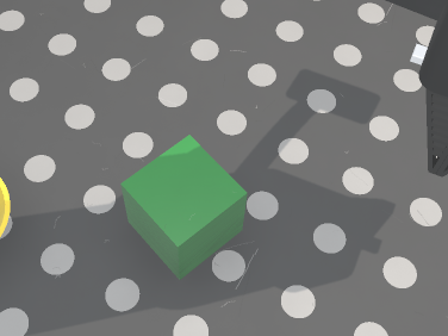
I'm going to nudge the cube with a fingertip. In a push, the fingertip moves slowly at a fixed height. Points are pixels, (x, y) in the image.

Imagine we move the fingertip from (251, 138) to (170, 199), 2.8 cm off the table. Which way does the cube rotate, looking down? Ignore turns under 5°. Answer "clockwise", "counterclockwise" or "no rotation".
counterclockwise
